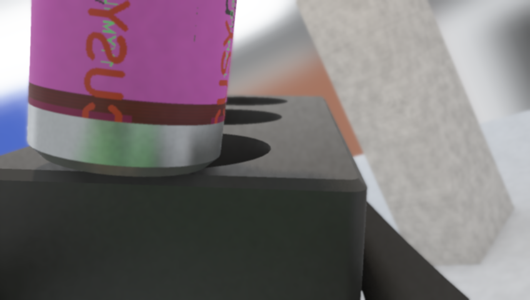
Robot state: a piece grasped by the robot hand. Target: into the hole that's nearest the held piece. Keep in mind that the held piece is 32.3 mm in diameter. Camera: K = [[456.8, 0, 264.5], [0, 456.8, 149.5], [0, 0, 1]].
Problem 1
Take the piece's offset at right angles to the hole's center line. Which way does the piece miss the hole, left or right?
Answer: left
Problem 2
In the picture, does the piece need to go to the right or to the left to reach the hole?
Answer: It needs to go to the right.
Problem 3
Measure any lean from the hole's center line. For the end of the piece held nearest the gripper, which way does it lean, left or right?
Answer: right
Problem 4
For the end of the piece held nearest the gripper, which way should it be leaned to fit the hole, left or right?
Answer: left
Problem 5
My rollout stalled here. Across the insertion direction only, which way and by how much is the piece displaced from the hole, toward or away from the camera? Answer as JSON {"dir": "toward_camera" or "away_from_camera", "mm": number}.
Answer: {"dir": "toward_camera", "mm": 15}
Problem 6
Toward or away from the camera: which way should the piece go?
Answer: Away from the camera
